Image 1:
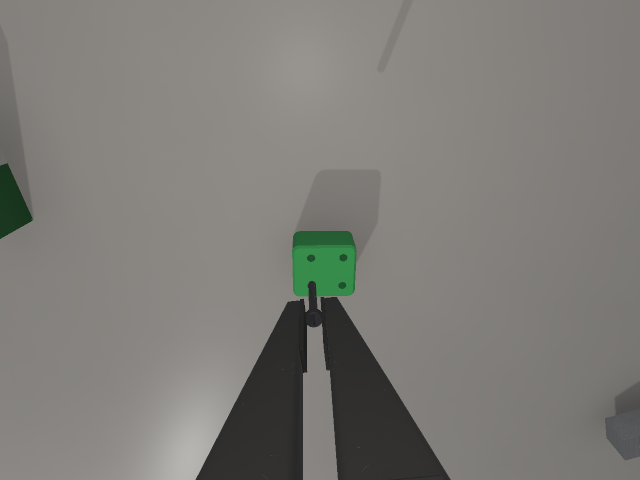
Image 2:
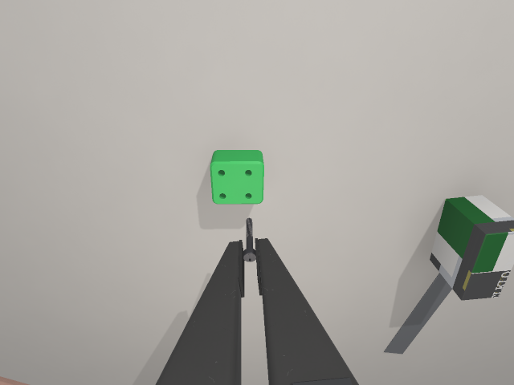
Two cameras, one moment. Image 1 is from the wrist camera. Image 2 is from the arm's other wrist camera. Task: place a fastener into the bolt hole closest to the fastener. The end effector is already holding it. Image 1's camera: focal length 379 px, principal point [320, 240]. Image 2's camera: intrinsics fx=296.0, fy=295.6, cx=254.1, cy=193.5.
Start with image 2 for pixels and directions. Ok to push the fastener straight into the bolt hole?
Not yet. Tilt the fastener's back end 3 deg towards the camera, pivoting on its tip. Then slide it straight in.
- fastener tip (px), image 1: [311, 284]
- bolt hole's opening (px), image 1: [311, 258]
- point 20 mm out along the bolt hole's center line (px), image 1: [311, 275]
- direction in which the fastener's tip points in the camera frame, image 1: [-0.05, -0.36, 0.93]
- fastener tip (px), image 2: [249, 220]
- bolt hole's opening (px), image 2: [248, 196]
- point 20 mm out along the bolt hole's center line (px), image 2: [248, 211]
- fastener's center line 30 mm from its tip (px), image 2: [249, 253]
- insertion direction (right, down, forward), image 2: [-0.03, -0.50, 0.86]
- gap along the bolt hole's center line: 29.6 mm
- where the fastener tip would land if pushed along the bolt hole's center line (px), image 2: [248, 196]
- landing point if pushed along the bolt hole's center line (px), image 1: [310, 257]

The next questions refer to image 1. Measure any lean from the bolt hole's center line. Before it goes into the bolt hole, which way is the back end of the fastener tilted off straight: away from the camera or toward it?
The back end is tilted 3° toward the camera.
